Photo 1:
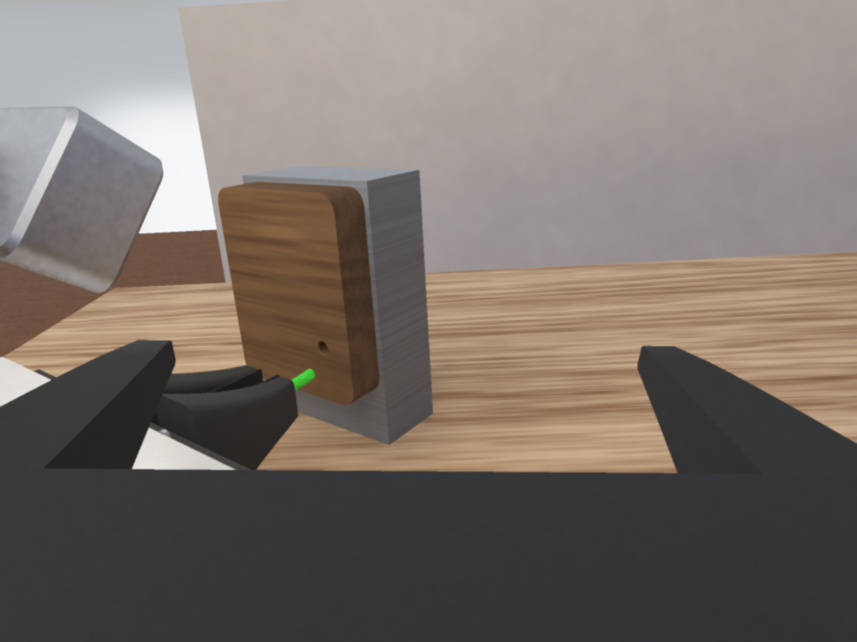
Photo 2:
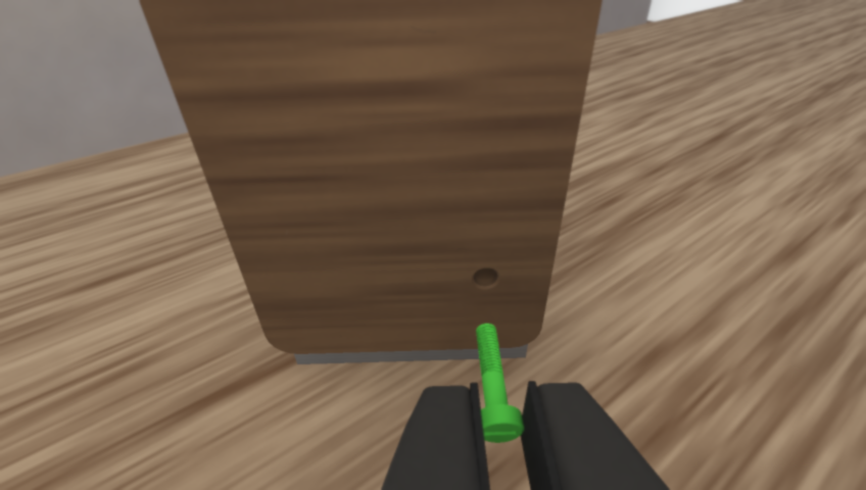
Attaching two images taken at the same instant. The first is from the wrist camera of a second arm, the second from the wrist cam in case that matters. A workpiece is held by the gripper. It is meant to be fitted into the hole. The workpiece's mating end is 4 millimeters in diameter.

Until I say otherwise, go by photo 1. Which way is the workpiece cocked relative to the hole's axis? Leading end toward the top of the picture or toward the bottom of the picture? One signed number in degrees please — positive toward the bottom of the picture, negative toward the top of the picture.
-4
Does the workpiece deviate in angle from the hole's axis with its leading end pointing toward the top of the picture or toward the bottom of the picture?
up
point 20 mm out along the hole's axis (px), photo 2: (500, 361)
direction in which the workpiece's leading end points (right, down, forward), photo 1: [0.58, -0.39, 0.71]
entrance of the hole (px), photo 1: (322, 348)
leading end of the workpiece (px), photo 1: (311, 373)
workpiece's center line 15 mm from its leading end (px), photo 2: (496, 400)
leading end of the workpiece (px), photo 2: (485, 329)
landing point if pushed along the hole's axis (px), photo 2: (482, 306)
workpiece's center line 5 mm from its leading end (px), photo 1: (301, 380)
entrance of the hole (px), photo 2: (485, 278)
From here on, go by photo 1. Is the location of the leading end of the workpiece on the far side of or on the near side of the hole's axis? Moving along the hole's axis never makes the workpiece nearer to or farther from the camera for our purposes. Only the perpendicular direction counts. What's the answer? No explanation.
far side
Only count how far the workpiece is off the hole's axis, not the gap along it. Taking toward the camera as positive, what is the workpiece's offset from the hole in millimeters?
-4.0 mm
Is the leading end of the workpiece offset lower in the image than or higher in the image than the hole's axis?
lower
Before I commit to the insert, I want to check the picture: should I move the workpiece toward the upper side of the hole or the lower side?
Move it toward the upper side in the picture.
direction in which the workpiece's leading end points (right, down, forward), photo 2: [-0.02, -0.66, 0.75]
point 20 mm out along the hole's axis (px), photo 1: (280, 368)
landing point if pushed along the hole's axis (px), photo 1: (324, 367)
